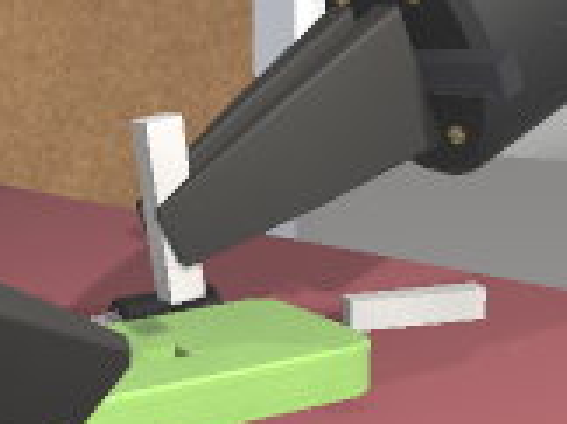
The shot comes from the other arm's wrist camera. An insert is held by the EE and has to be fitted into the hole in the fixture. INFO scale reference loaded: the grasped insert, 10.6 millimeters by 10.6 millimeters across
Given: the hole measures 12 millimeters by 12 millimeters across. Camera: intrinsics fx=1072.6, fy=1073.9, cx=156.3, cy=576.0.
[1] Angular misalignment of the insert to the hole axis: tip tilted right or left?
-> right
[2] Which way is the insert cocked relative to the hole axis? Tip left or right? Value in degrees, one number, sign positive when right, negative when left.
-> 5.2
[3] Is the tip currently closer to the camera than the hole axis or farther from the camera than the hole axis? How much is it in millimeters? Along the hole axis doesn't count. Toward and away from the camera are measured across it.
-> Can't tell exactly from this view: somewhere between 8.0 mm closer and 7.0 mm farther. I'd look again from closer, or from another side.
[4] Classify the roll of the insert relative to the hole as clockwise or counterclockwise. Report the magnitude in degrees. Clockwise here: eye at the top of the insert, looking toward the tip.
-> Can't tell exactly from this view: probably between 25.0 degrees clockwise and 20.0 degrees counterclockwise. A closer look or another angle would help.
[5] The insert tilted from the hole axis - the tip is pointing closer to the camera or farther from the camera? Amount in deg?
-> farther, 1.8 degrees
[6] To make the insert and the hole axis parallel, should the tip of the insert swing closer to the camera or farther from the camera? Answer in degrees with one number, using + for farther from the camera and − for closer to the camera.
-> -1.8
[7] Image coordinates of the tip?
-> [181, 296]
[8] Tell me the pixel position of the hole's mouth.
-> [165, 353]
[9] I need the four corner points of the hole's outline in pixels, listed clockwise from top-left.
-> [138, 352], [174, 345], [192, 354], [155, 362]
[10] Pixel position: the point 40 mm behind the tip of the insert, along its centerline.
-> [160, 151]
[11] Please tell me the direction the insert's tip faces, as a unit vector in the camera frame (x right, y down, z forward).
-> [0.15, 0.86, 0.50]
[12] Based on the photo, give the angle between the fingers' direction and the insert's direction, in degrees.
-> 69.9 degrees
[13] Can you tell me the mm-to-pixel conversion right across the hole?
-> 3.4
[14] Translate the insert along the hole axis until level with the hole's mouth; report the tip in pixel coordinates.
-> [183, 348]
